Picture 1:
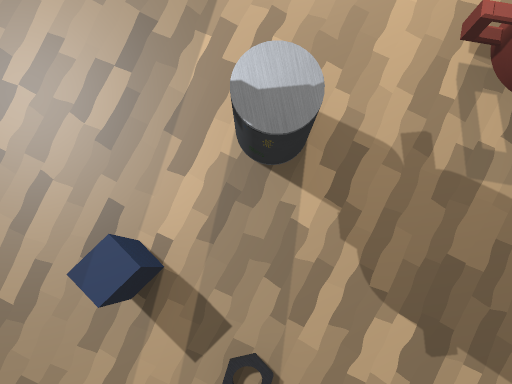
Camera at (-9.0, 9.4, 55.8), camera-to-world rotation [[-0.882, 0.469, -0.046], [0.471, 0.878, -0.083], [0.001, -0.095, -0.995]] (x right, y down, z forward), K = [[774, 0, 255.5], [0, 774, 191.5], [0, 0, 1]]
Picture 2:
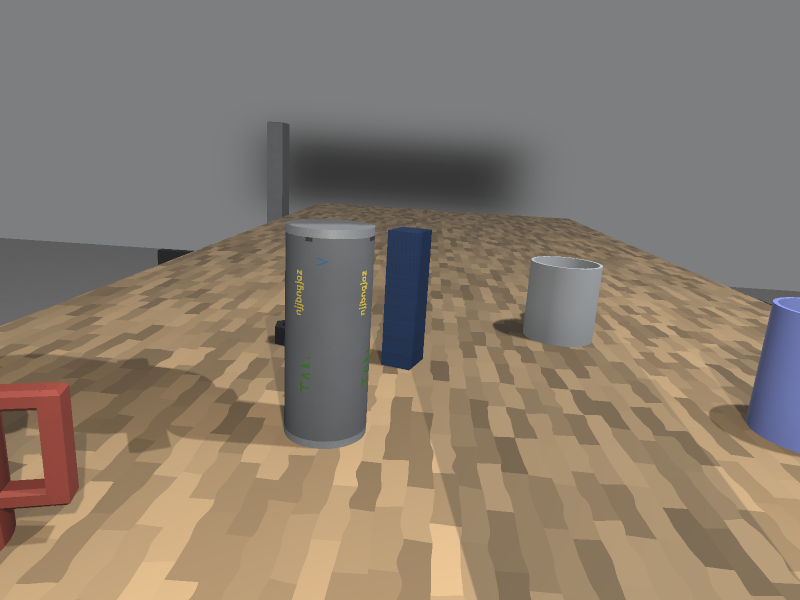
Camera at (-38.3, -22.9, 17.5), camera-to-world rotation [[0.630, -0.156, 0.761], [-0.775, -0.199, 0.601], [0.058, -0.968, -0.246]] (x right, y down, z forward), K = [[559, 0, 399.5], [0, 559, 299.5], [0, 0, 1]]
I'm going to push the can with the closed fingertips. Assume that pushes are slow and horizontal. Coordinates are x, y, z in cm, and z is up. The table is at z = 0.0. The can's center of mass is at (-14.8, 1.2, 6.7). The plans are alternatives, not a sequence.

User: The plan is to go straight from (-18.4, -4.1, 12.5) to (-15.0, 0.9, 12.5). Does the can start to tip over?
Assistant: Yes

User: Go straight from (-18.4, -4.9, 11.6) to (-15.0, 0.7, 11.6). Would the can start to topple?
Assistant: Yes.
